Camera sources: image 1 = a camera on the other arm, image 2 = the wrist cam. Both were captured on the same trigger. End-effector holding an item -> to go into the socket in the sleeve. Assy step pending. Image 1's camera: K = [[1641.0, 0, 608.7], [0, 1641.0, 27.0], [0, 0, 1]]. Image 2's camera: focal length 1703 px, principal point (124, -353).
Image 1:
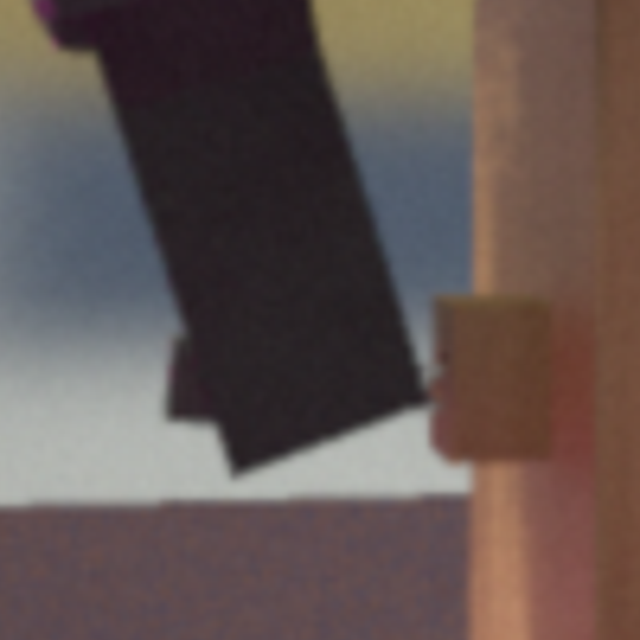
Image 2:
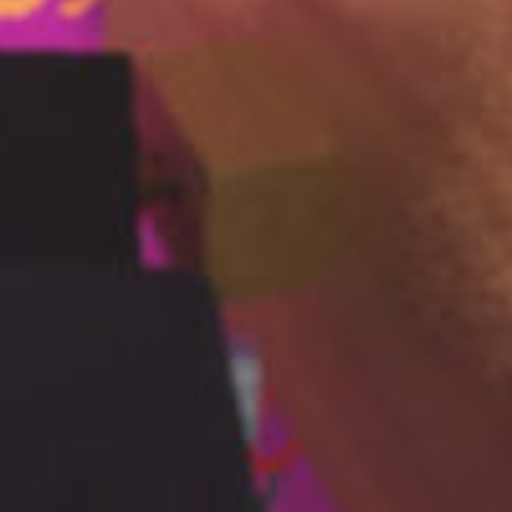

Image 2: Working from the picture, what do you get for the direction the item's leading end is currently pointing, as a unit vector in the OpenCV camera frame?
[0.91, -0.10, 0.40]
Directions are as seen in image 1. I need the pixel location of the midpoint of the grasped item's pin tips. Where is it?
(437, 388)
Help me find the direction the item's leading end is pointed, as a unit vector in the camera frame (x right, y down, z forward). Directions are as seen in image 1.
[0.95, 0.11, 0.28]
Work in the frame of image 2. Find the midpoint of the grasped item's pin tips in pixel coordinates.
(156, 171)
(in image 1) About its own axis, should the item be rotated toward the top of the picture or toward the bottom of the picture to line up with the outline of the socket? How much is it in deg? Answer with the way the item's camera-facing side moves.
Unclear from this view: probably between 16° up and 16° down. A closer look or another angle would help.
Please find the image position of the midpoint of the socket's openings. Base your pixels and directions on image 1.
(441, 378)
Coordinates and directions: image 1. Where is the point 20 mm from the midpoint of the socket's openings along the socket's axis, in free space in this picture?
(234, 385)
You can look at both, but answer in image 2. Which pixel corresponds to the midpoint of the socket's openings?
(165, 178)
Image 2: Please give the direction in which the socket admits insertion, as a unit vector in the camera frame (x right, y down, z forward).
[0.94, -0.07, 0.33]
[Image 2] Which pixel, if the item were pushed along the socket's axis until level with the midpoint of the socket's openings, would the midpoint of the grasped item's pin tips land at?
(160, 170)
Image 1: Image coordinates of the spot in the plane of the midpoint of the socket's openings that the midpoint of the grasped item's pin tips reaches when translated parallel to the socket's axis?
(441, 388)
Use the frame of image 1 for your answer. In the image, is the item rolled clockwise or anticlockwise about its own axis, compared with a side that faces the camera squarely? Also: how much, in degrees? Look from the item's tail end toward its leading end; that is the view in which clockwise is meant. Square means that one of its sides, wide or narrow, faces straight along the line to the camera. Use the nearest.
Unclear from this view: probably between 25° clockwise and 38° anticlockwise. A closer look or another angle would help.
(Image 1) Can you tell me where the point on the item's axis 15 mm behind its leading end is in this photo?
(284, 381)
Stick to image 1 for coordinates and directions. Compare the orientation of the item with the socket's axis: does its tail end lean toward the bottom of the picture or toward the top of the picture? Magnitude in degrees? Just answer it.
Up, 5°
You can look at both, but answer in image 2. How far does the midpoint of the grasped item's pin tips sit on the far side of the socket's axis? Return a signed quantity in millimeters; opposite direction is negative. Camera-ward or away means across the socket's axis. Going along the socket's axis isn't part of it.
1
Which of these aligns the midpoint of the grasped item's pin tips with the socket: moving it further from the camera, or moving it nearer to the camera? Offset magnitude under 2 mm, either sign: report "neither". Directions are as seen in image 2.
neither
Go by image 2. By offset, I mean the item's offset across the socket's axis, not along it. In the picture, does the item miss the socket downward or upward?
It misses upward in the picture.
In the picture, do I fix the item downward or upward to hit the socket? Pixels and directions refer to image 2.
Fix it downward in the picture.
